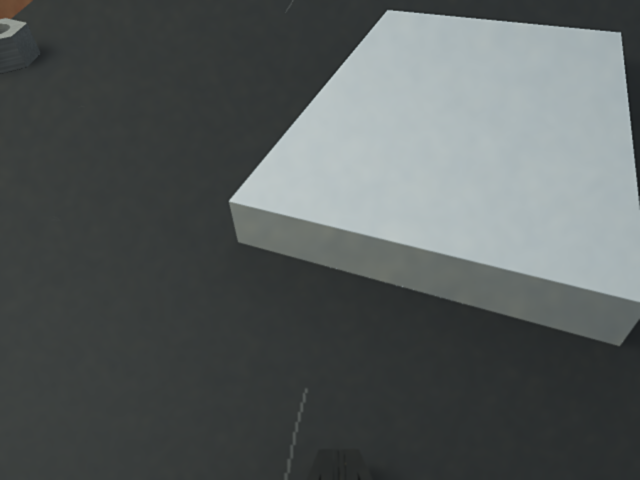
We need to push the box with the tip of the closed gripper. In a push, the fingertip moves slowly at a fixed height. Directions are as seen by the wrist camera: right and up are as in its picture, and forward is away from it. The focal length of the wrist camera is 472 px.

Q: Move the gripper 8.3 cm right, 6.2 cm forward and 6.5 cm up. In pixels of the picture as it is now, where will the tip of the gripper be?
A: [550, 214]

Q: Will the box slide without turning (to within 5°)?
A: No

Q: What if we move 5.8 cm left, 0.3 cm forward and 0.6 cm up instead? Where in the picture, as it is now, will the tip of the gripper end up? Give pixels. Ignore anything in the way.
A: [114, 434]

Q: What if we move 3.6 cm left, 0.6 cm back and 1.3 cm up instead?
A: [186, 421]
